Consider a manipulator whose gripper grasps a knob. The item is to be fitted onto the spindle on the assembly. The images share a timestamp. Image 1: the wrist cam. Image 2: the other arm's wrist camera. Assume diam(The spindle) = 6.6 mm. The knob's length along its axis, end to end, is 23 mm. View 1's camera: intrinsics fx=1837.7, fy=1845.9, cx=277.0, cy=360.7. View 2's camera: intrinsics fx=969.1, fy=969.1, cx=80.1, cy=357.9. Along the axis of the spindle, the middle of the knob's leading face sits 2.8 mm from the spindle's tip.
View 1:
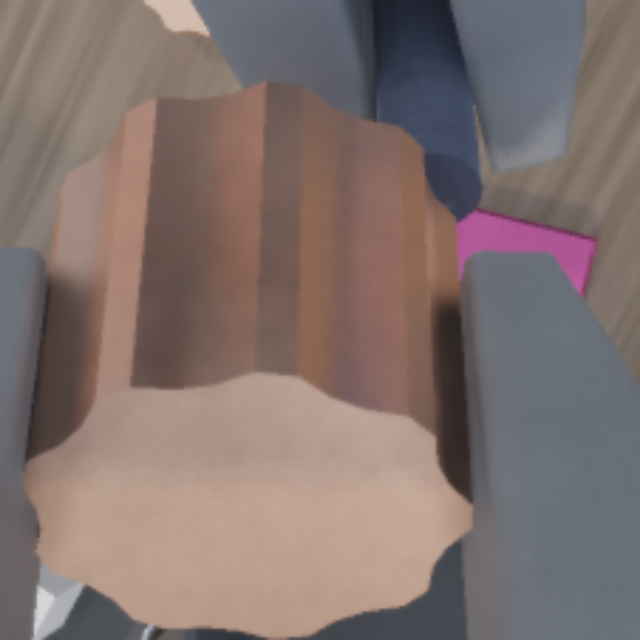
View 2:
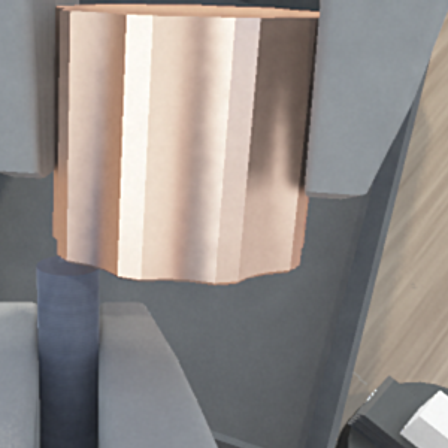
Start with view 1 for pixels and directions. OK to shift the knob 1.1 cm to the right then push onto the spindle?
Not yet. Tilt the knob's back end 2 degrees toward the viewer, pivoting on its leading end. Then make that move, and push it straight on.

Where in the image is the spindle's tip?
(431, 192)

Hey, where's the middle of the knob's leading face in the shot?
(256, 229)

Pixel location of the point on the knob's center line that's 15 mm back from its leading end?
(249, 413)

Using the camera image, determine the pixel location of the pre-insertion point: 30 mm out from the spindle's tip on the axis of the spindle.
(456, 571)

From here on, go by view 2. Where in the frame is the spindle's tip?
(68, 265)

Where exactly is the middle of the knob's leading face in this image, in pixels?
(176, 247)

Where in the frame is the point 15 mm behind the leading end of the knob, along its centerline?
(185, 94)

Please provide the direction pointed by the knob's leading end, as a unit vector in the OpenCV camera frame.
[-0.02, 0.93, 0.38]

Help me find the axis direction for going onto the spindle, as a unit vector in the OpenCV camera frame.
[0.00, 0.91, 0.41]

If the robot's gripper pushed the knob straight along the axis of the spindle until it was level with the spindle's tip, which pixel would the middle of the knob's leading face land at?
(175, 273)

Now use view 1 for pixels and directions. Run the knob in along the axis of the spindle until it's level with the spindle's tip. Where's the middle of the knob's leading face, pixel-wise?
(257, 200)

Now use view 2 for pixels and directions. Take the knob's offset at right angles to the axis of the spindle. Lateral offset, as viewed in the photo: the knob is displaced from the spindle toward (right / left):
Right
